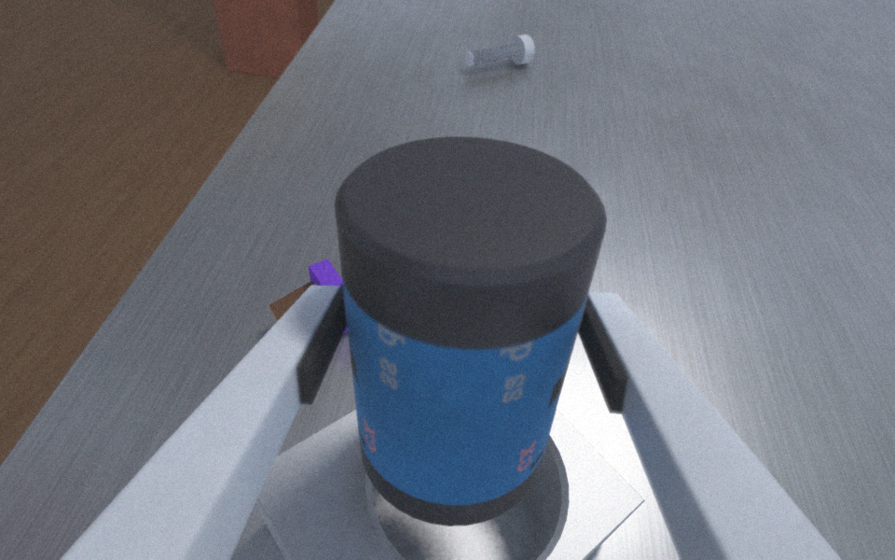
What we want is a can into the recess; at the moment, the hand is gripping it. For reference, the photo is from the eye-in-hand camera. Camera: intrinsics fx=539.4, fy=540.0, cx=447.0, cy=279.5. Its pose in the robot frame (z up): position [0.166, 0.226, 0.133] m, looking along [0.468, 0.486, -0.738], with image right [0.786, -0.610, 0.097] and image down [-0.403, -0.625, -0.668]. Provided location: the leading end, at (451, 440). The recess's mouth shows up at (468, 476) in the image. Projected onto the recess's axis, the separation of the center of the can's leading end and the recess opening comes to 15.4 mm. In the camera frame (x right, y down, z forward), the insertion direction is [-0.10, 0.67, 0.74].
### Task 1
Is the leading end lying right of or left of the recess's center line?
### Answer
Left

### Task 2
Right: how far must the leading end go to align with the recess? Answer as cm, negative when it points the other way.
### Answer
0.8

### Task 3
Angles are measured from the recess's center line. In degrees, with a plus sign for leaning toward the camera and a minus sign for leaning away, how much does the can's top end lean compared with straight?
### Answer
-7.2°

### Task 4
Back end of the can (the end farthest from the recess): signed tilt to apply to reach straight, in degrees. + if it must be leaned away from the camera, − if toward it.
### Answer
-7.2°

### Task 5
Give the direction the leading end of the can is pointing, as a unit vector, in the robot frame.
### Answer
[-0.05, -0.15, -0.99]

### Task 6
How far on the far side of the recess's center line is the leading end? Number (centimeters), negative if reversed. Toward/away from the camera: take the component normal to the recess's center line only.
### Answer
0.3

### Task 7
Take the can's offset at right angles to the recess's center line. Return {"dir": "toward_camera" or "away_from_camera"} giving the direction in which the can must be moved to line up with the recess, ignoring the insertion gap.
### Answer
{"dir": "toward_camera"}

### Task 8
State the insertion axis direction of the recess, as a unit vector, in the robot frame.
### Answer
[0.00, 0.00, -1.00]

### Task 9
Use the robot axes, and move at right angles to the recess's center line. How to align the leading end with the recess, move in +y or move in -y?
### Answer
-y

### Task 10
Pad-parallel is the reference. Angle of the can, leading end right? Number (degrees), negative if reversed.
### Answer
-2.3

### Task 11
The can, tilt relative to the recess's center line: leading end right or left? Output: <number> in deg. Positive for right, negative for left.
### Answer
5.2

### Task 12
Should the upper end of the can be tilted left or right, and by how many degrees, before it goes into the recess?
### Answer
Right, 5.2 degrees
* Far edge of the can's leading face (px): (470, 378)
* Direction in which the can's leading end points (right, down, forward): [-0.04, 0.77, 0.64]
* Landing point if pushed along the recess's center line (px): (446, 461)
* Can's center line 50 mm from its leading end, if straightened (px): (472, 346)
